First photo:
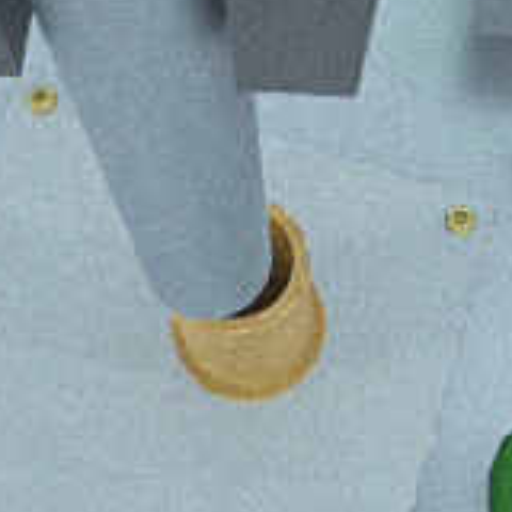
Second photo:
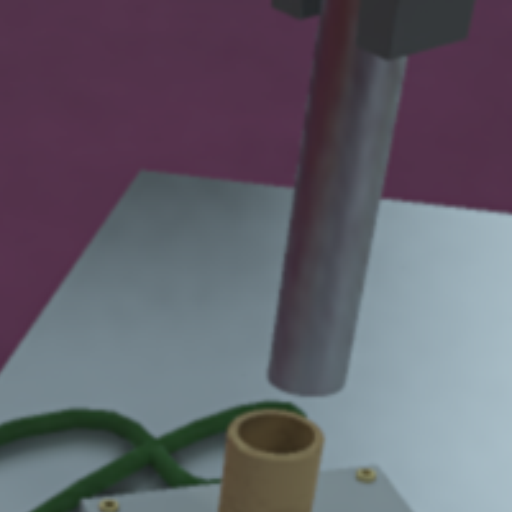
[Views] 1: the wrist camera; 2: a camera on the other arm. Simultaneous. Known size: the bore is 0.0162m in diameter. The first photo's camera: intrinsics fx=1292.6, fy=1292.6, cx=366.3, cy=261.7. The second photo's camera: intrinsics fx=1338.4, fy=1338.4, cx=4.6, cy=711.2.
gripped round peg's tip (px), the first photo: (208, 258)
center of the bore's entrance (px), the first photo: (233, 261)
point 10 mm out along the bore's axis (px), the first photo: (228, 236)
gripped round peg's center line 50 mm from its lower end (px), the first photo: (163, 85)
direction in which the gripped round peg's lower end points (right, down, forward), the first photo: [-0.04, 0.30, 0.95]
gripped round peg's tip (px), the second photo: (306, 378)
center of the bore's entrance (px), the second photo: (276, 433)
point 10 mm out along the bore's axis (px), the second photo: (282, 390)
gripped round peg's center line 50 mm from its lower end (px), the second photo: (349, 121)
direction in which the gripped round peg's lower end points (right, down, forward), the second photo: [0.00, 0.75, 0.66]
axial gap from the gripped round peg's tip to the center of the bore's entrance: 13 mm
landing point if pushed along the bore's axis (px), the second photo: (297, 433)
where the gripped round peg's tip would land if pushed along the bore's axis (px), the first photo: (216, 288)

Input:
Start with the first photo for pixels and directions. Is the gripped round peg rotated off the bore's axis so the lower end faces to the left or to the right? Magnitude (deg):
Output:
0 degrees

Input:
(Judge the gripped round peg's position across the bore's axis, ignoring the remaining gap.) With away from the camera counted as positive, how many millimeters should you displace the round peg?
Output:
3 mm

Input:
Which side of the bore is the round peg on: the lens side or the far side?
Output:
the lens side

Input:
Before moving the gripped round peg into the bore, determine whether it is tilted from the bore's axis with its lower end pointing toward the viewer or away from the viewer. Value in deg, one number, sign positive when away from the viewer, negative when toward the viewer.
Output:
1

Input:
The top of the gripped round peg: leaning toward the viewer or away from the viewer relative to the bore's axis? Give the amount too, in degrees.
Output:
toward, 1 degree
